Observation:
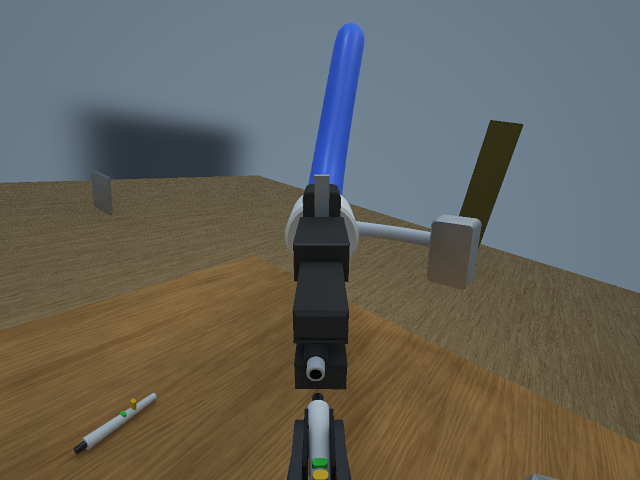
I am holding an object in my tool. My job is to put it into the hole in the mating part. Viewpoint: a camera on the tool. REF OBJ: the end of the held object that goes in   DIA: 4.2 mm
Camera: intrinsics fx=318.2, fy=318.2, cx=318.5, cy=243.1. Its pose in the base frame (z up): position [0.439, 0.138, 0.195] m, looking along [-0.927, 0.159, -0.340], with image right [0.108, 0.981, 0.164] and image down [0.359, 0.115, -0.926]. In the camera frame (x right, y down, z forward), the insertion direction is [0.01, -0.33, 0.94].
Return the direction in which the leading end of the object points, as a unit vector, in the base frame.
[-1.00, 0.09, -0.03]
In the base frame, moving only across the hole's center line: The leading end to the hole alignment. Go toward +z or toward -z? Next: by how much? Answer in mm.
-z, 0.4 mm
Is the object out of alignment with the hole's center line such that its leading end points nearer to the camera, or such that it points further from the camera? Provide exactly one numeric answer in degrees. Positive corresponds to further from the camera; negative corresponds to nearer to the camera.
1
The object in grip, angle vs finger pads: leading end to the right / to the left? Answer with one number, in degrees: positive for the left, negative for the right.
1
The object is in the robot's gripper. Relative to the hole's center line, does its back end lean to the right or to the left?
Right
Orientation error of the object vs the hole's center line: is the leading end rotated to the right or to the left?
Left
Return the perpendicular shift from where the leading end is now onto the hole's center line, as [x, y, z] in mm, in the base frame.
[-0.1, -1.0, -0.4]
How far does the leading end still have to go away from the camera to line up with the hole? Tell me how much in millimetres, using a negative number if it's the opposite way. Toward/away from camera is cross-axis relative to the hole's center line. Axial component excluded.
0.2
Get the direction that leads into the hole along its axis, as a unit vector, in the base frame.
[-0.99, 0.12, -0.01]
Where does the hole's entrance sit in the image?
(315, 374)
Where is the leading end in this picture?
(317, 397)
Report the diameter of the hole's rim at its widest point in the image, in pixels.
12 px
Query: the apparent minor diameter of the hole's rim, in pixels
10 px
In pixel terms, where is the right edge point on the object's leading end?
(323, 397)
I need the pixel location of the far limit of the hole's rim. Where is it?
(315, 379)
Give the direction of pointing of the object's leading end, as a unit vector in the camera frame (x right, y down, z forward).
[-0.02, -0.32, 0.95]
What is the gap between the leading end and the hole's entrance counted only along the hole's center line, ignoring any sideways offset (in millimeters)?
11.5 mm
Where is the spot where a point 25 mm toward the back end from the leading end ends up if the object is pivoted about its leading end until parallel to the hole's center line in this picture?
(316, 465)
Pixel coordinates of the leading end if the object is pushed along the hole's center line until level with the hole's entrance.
(318, 374)
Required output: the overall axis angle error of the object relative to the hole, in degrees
2°
